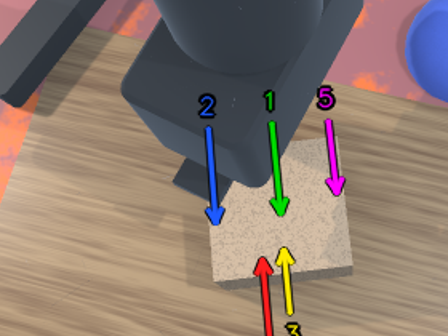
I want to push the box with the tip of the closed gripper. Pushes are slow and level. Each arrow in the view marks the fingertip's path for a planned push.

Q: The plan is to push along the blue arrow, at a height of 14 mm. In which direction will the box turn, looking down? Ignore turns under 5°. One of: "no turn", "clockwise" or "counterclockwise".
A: counterclockwise
